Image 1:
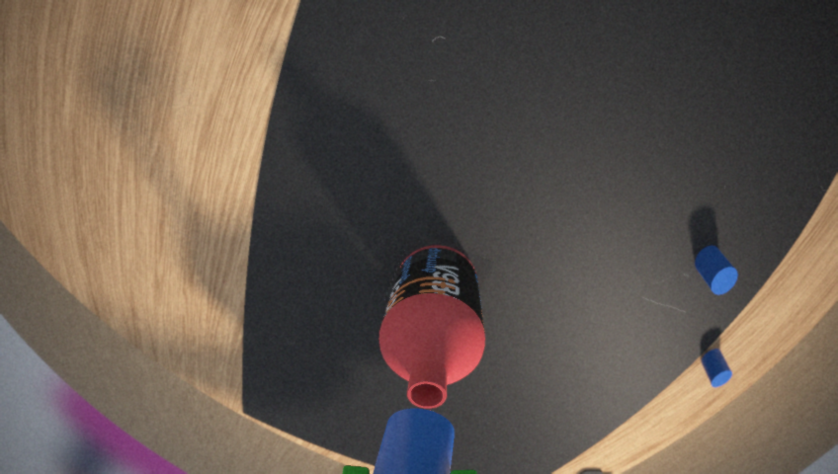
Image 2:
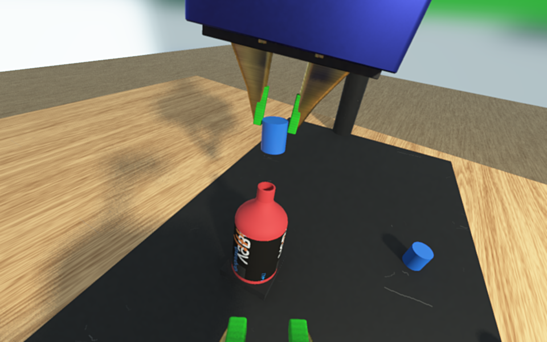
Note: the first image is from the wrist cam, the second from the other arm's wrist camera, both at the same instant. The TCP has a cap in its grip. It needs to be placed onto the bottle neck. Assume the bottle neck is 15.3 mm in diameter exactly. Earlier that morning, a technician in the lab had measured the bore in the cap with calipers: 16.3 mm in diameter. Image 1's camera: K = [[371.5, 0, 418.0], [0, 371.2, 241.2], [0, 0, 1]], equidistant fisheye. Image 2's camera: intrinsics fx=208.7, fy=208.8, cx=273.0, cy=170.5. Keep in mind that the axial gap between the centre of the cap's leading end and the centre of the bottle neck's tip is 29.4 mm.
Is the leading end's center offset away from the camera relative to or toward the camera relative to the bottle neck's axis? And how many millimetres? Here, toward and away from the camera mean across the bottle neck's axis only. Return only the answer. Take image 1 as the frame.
13.4 mm toward
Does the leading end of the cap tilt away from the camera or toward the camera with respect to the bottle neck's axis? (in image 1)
toward
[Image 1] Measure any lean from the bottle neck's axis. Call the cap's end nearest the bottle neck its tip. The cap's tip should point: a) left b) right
a
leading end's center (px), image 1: (420, 429)
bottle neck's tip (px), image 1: (426, 395)
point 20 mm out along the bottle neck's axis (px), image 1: (422, 434)
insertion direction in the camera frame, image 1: [0.08, -0.35, 0.93]
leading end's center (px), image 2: (272, 149)
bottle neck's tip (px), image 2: (266, 186)
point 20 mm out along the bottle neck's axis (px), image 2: (269, 166)
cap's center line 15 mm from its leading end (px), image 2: (274, 132)
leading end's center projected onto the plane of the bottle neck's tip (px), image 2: (268, 178)
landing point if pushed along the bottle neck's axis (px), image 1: (427, 369)
